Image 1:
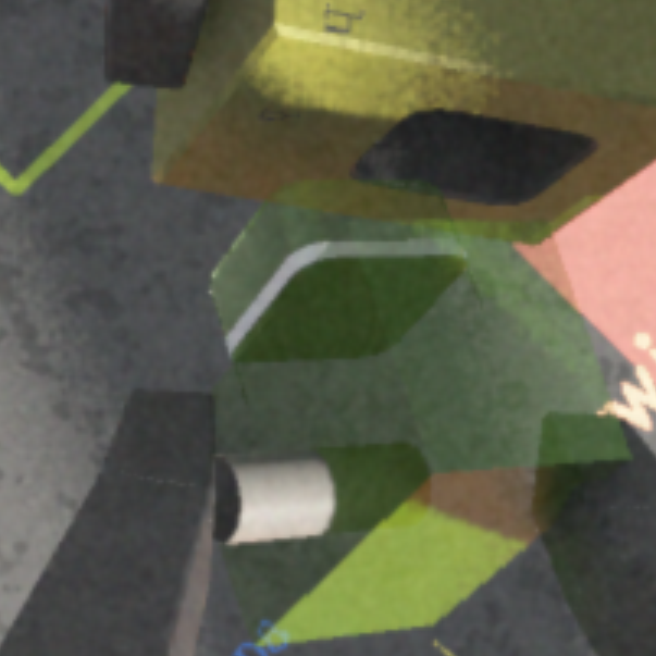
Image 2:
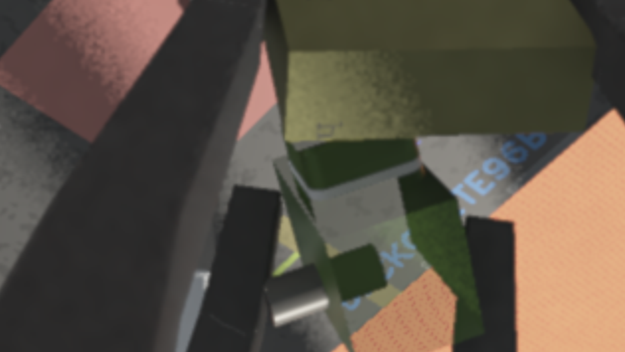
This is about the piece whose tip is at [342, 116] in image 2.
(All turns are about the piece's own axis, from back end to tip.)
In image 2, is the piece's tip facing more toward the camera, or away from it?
toward
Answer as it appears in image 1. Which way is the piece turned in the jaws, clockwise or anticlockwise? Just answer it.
clockwise
